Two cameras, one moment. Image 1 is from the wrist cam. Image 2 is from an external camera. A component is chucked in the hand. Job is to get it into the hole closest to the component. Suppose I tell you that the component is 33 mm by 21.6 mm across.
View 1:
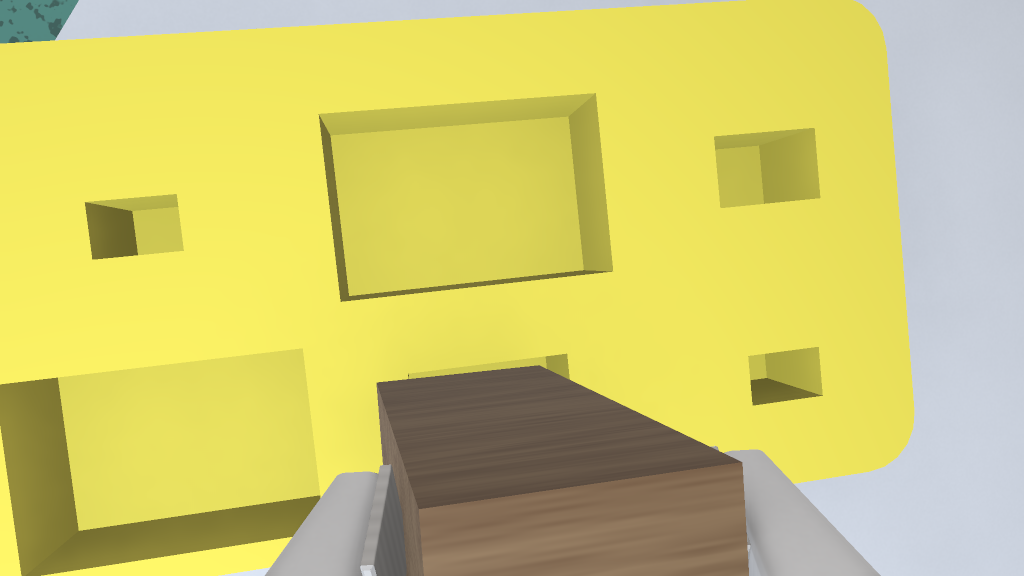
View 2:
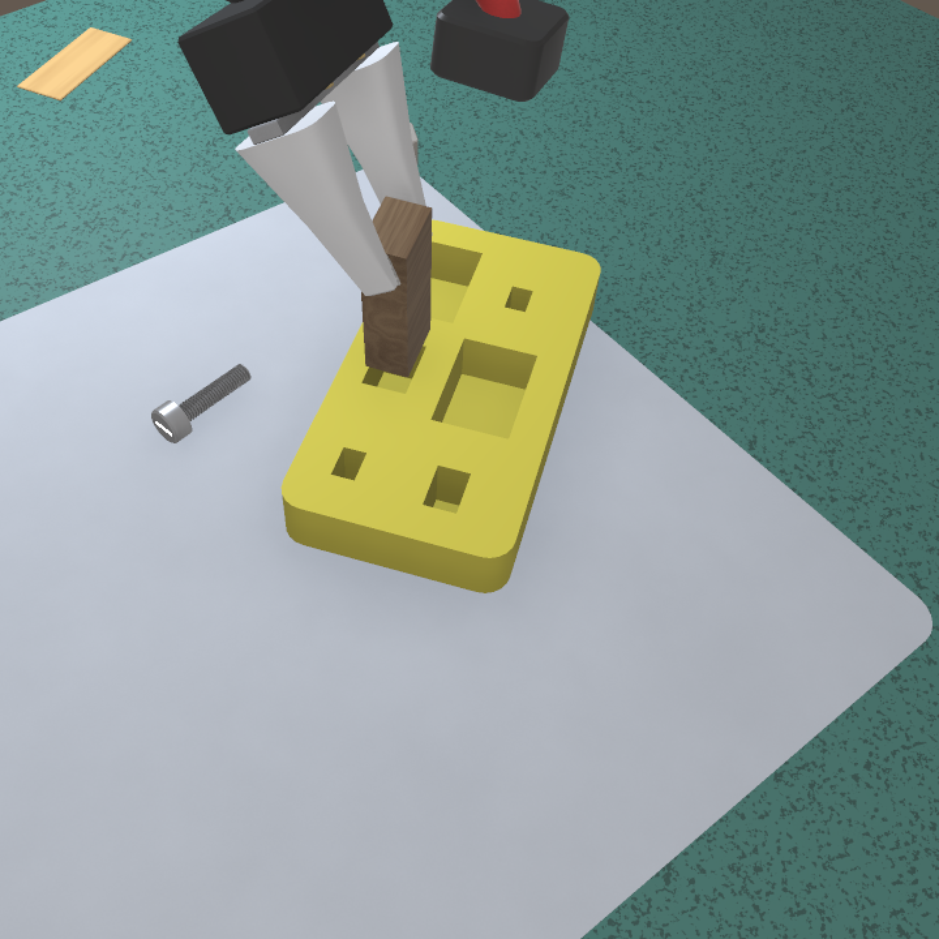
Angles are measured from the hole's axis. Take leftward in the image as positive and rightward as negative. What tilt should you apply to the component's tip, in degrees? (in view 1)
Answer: -5°
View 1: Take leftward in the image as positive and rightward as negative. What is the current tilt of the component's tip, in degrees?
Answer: 5°
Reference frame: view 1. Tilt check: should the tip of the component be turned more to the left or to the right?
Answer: right
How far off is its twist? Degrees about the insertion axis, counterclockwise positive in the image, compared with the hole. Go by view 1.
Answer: -2
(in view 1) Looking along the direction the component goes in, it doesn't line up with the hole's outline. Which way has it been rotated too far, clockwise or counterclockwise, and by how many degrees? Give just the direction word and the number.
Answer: clockwise 2
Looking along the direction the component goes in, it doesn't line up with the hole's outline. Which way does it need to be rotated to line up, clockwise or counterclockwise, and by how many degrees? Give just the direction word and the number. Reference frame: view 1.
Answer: counterclockwise 2
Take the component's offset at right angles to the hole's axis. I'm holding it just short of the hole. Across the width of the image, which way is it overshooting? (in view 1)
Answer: To the left.
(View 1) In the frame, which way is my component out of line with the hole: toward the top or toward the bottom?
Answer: bottom
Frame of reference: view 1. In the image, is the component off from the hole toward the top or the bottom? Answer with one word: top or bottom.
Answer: bottom
